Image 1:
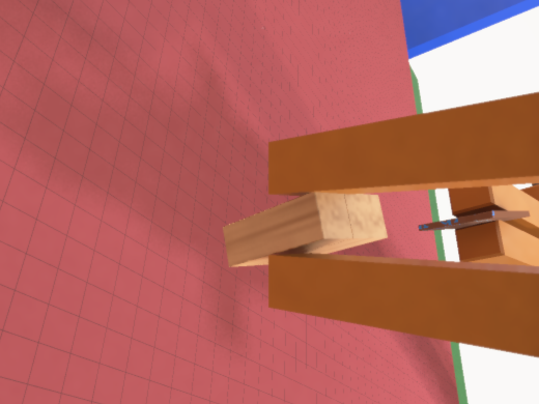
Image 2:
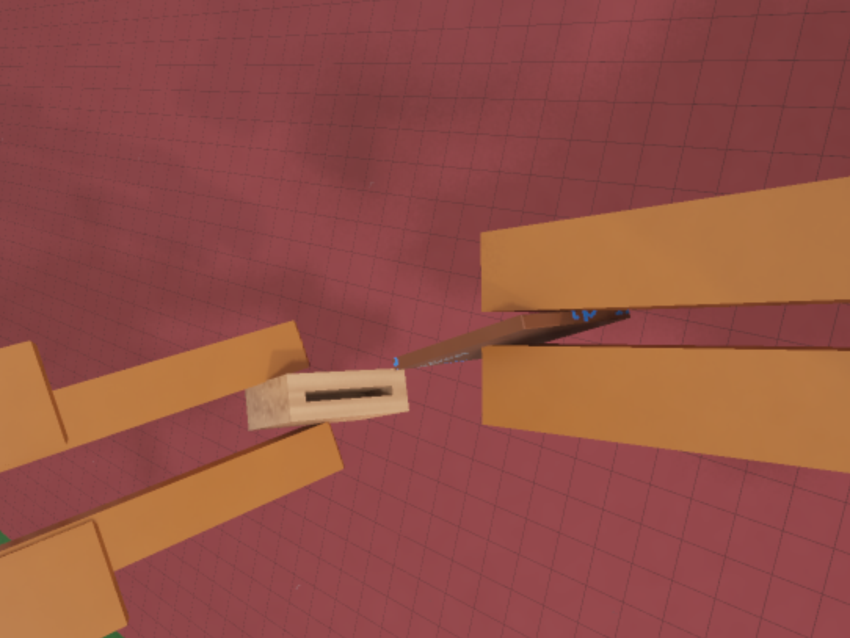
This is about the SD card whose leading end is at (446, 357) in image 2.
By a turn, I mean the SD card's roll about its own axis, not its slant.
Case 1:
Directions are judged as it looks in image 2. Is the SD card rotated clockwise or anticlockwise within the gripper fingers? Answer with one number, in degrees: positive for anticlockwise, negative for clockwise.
4
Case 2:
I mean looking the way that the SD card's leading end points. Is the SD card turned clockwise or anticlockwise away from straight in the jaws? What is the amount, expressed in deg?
anticlockwise, 4°
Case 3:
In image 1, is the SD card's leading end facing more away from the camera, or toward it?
toward
